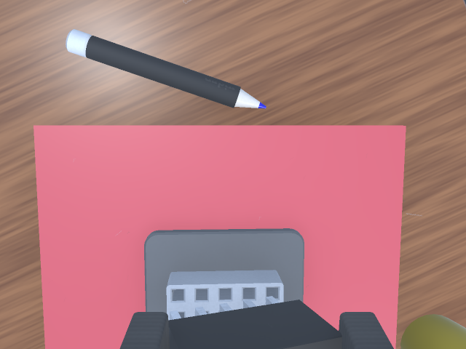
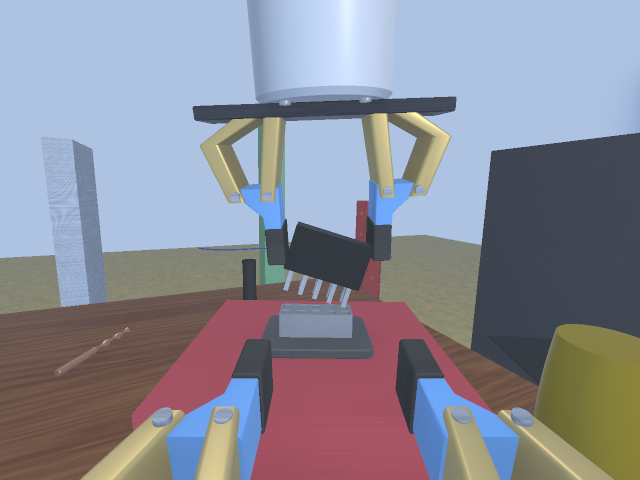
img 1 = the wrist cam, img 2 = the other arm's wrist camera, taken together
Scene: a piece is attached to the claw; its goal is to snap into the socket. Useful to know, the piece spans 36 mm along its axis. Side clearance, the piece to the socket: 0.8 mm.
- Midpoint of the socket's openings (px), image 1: (225, 306)
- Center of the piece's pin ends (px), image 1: (223, 318)
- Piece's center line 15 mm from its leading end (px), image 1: (239, 341)
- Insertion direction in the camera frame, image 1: [-0.06, -0.11, 0.99]
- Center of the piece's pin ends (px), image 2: (314, 295)
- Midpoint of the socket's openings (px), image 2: (316, 309)
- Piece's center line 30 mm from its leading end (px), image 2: (331, 244)
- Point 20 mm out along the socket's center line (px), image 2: (316, 274)
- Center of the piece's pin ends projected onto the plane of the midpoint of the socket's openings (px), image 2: (314, 309)
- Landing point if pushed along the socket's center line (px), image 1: (222, 308)

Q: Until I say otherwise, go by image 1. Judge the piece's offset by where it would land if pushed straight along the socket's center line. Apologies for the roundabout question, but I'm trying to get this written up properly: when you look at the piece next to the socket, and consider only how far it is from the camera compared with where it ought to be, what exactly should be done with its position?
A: Move it closer to the camera

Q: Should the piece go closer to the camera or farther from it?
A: Closer

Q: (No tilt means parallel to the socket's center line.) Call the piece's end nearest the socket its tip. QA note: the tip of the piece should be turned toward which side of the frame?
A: Right

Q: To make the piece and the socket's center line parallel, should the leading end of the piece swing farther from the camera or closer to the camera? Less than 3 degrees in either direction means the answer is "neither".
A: neither

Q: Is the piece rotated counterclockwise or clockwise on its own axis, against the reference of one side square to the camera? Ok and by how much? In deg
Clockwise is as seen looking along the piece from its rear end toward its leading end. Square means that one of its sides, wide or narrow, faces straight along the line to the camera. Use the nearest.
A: Clockwise, 33 degrees

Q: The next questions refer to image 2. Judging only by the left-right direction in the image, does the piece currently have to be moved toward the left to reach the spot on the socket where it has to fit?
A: No

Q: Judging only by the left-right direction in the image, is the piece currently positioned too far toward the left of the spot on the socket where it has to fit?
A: Yes
